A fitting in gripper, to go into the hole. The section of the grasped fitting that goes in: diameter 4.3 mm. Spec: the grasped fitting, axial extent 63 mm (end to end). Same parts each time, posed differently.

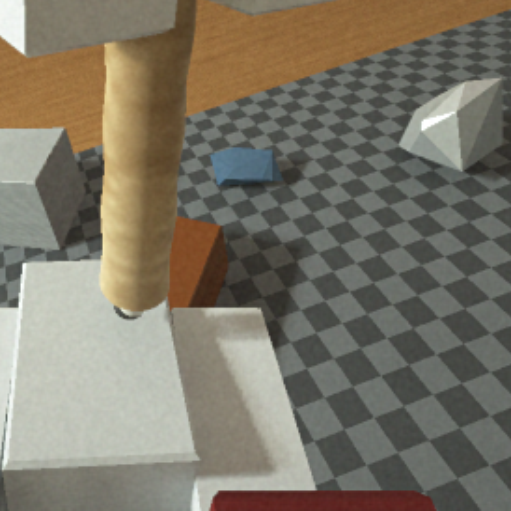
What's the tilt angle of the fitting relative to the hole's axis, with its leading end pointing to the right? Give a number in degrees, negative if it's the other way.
0
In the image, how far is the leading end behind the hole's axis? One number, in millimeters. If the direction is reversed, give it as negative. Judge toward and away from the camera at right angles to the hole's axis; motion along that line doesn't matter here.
-1.9
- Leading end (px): x=133, y=304
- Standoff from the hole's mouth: 2.7 mm

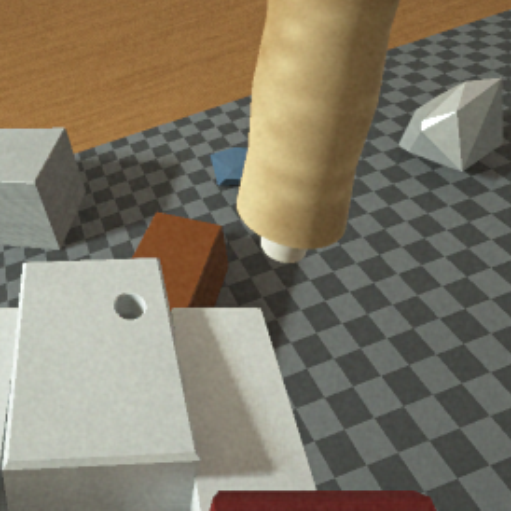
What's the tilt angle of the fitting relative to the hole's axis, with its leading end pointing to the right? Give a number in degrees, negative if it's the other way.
1
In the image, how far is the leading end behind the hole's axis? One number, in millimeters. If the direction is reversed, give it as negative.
-11.8
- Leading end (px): x=282, y=247
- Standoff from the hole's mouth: 27.6 mm

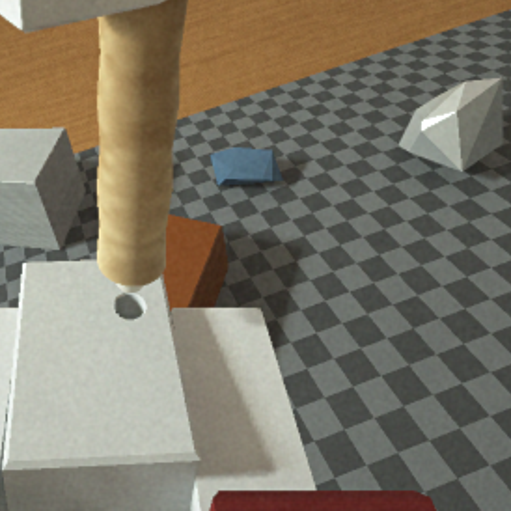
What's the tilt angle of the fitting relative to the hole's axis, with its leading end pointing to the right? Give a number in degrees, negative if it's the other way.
0
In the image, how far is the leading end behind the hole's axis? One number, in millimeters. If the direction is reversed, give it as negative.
0.1
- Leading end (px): x=130, y=281
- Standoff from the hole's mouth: 5.1 mm

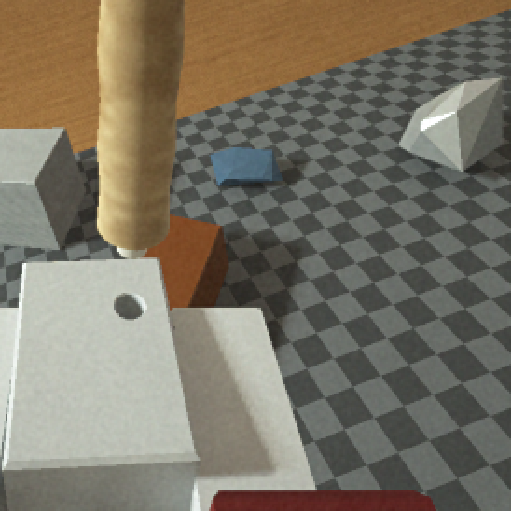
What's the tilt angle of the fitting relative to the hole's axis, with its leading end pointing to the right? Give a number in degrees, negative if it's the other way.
0
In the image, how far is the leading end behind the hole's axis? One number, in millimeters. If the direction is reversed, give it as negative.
0.0
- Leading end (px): x=132, y=248
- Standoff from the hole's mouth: 11.7 mm

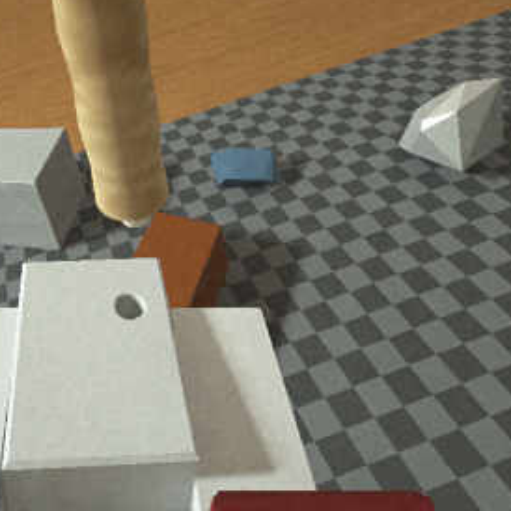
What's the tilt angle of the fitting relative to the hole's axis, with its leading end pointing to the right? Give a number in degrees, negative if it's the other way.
9
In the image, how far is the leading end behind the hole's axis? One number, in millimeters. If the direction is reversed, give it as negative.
1.2
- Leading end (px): x=135, y=216
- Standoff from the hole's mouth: 16.5 mm
